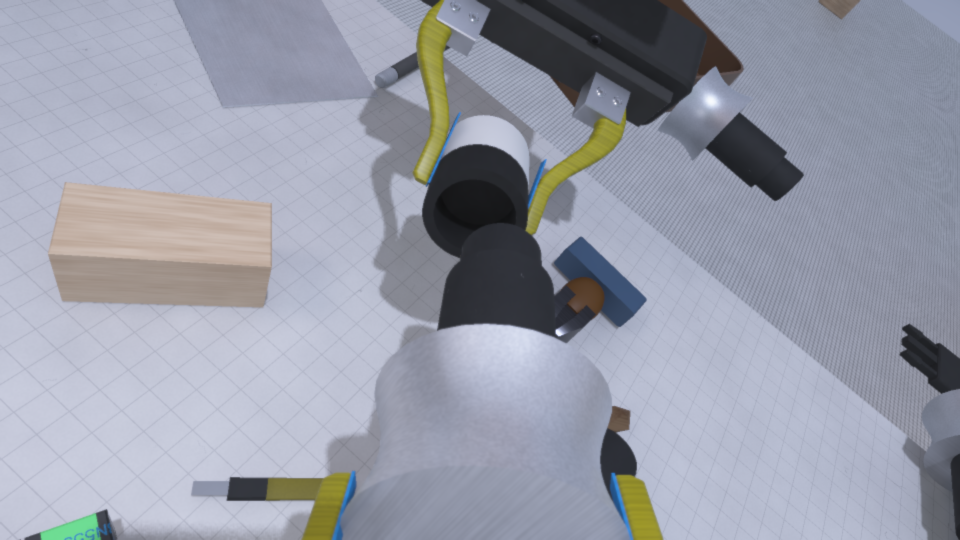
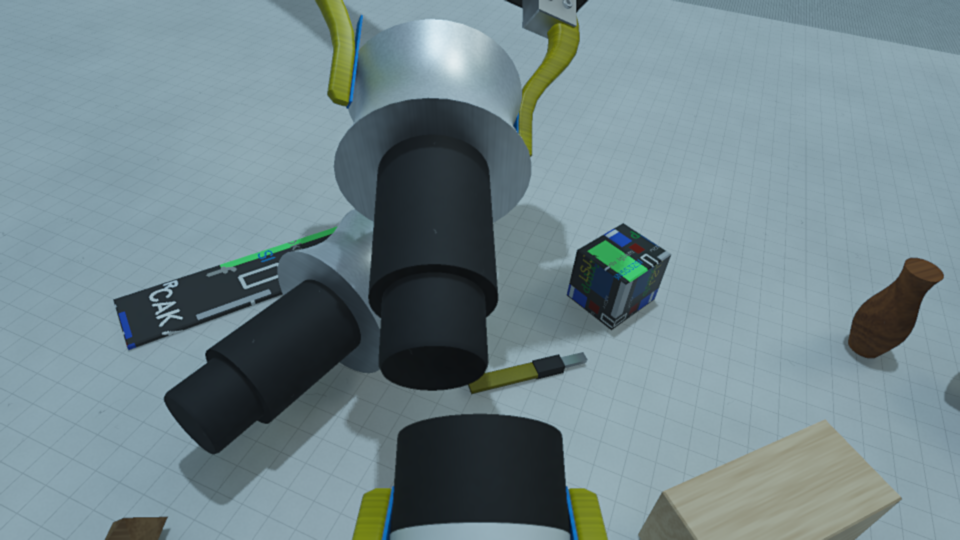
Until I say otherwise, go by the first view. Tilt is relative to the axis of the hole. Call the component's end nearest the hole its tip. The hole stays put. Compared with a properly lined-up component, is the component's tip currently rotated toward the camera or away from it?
The tip is rotated 4° toward the camera.
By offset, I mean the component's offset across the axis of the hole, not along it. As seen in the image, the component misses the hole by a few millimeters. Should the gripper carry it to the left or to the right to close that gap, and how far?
To the left, 10 mm
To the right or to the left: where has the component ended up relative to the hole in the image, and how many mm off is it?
To the right, 10 mm
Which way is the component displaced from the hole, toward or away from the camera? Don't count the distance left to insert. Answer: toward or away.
away
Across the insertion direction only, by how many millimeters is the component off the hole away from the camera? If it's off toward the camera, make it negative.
+3 mm
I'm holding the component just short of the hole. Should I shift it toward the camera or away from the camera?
I should shift it toward the camera.
